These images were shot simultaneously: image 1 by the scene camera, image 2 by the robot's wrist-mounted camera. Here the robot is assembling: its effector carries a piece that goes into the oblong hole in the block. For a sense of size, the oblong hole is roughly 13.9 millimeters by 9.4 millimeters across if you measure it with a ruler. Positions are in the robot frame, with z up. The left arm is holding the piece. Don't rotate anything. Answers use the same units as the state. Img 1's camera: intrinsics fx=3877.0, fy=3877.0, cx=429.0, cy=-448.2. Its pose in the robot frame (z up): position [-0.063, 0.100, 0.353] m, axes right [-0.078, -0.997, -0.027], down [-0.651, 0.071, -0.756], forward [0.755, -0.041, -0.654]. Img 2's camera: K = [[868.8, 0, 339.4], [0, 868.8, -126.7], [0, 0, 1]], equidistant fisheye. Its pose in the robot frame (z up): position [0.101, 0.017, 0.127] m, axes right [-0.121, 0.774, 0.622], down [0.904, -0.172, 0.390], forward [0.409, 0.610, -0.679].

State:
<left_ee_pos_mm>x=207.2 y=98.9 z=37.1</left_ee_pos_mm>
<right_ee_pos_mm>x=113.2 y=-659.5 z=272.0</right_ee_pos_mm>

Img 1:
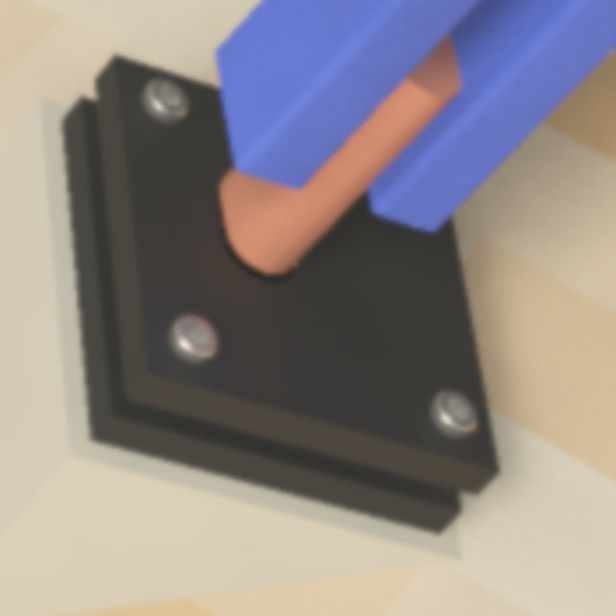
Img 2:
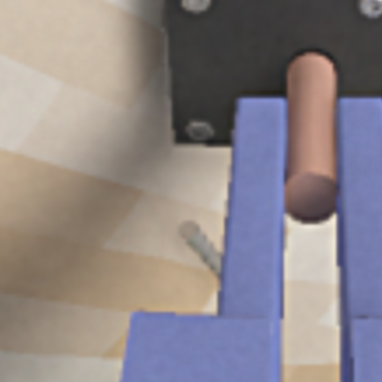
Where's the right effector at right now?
x=113.2 y=-659.5 z=272.0

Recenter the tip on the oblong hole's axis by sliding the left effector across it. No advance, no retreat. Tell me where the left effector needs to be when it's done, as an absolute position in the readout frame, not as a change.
x=206.5 y=98.8 z=37.1
